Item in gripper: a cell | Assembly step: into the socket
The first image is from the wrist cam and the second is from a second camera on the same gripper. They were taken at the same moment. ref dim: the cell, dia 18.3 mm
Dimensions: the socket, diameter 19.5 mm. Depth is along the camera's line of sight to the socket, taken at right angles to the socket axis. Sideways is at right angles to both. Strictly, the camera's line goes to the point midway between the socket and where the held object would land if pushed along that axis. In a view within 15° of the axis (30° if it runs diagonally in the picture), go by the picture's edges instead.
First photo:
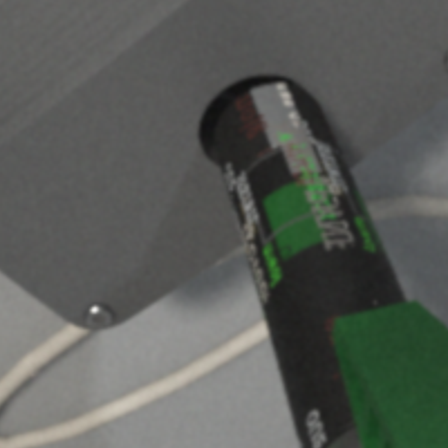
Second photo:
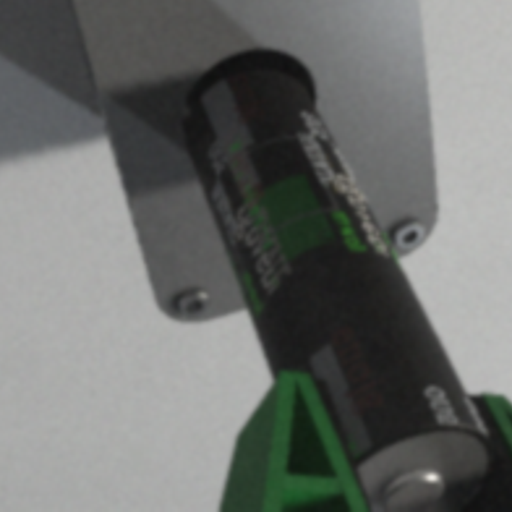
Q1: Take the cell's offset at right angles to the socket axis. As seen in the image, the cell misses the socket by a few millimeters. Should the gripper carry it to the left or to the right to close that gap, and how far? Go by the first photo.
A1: To the left, 1.4 mm
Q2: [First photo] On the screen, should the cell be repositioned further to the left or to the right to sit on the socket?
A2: It should be repositioned further to the left.
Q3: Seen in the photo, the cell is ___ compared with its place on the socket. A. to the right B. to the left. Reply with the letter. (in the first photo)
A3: A
